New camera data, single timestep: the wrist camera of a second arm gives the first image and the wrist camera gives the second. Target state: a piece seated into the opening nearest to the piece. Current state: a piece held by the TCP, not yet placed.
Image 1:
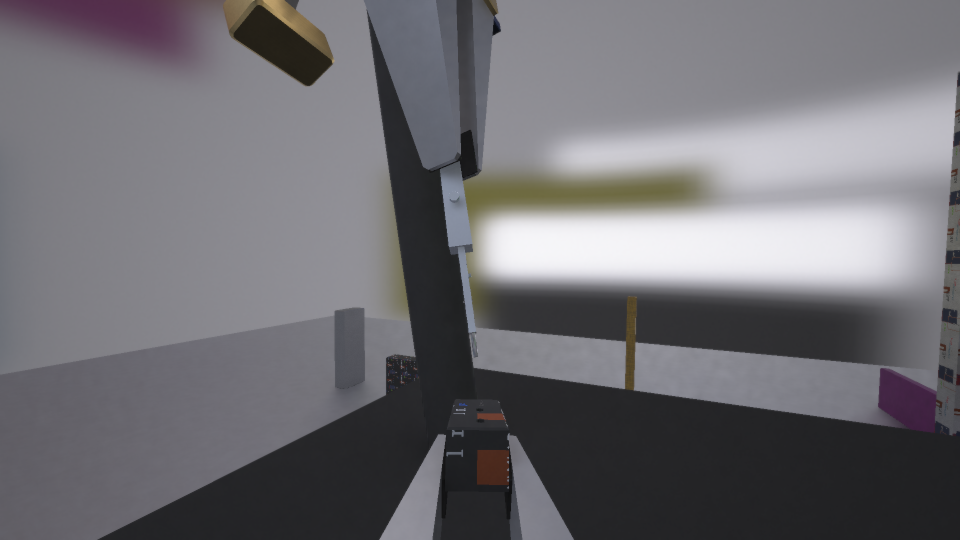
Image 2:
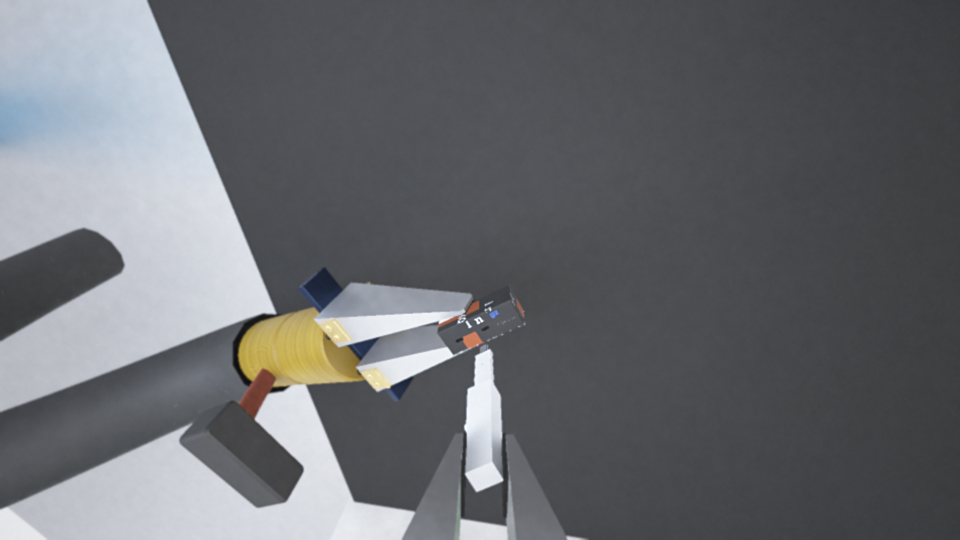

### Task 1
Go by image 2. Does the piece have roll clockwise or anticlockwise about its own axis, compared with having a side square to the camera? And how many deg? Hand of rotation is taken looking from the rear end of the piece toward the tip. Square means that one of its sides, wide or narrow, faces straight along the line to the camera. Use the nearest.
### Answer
Hard to tell from this view: somewhere between 23° anticlockwise and 58° anticlockwise. I'd look again from closer, or from another side.
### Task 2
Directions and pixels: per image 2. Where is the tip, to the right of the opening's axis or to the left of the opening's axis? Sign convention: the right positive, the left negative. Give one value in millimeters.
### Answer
-0.8
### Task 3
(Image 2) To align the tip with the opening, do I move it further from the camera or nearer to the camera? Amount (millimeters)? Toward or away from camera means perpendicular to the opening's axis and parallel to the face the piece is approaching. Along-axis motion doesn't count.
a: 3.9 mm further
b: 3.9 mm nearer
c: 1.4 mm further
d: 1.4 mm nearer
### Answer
c
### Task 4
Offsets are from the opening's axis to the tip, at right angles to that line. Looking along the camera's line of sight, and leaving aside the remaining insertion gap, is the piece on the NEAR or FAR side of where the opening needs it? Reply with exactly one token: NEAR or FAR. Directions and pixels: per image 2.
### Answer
NEAR
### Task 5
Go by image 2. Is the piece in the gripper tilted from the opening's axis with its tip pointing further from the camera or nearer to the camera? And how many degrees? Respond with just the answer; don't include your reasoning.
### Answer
Further, 10°
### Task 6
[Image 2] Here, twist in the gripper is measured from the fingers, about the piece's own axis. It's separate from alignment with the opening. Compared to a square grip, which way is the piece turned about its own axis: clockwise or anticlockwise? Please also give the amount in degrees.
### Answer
Unclear from this view: probably between 24° anticlockwise and 53° anticlockwise. A closer look or another angle would help.
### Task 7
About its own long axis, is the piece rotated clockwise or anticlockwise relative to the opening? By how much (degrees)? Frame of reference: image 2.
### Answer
Unclear from this view: somewhere between 12° clockwise and 18° anticlockwise. I'd look again from closer, or from another side.
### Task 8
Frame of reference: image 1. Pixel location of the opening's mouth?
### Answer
(479, 409)
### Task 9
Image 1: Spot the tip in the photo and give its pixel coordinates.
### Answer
(475, 357)
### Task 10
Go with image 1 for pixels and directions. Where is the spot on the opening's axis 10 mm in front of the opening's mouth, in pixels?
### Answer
(480, 378)
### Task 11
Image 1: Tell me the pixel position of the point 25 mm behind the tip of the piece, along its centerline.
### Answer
(466, 284)
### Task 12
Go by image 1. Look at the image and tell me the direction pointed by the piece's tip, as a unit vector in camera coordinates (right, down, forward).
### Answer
[0.14, 0.97, -0.22]
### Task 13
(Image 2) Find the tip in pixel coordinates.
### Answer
(484, 346)
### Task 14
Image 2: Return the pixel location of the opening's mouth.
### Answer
(485, 328)
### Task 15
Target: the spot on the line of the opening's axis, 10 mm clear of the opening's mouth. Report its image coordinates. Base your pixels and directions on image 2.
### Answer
(485, 340)
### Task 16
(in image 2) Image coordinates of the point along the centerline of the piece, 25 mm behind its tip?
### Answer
(484, 374)
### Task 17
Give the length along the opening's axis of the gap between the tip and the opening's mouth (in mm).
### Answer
16.9 mm
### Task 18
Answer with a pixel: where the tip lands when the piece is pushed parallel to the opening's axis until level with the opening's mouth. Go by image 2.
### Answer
(484, 326)
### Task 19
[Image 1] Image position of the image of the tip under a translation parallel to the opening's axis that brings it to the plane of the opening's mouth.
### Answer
(474, 409)
